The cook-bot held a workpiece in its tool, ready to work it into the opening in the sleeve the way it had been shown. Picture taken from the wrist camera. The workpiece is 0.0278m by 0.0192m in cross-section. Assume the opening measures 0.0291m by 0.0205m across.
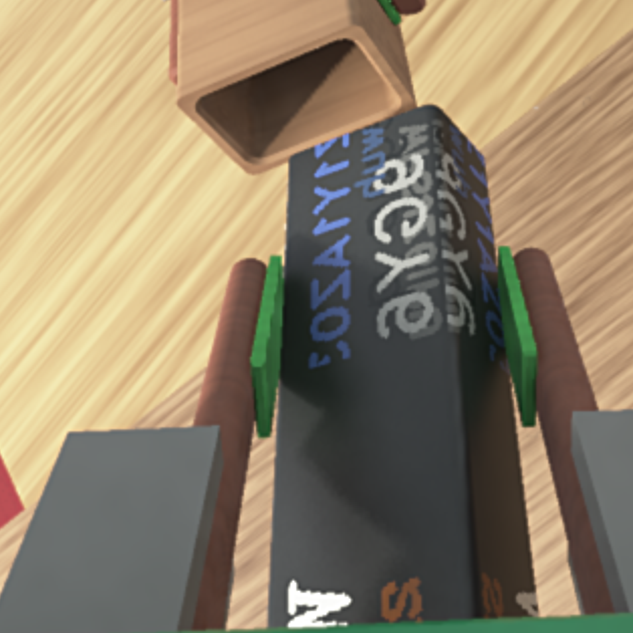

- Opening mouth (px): [300, 105]
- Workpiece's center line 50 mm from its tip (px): [398, 479]
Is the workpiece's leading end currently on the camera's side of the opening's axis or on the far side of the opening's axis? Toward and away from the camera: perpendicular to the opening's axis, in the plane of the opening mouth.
Far side
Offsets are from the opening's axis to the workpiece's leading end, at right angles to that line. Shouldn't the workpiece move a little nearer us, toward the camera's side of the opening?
Yes
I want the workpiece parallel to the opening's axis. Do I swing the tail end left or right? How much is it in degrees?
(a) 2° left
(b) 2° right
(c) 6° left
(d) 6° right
d
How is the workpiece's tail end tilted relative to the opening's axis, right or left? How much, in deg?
Left, 6°
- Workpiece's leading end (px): [387, 157]
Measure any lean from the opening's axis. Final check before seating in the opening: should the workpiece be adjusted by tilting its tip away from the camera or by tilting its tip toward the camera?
It should be adjusted by tilting its tip 2° away from the camera.
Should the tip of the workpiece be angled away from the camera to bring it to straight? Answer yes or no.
yes
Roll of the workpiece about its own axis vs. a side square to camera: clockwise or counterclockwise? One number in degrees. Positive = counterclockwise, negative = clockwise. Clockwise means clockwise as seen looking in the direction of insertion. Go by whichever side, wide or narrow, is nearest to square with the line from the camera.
29
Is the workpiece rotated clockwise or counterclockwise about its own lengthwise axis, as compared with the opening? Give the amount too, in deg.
Counterclockwise, 6°
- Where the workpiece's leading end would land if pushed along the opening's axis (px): [377, 102]
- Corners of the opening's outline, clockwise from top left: [193, 103], [350, 37], [401, 107], [255, 165]
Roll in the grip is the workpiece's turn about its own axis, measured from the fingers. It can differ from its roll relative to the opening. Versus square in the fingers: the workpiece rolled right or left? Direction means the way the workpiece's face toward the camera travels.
Left
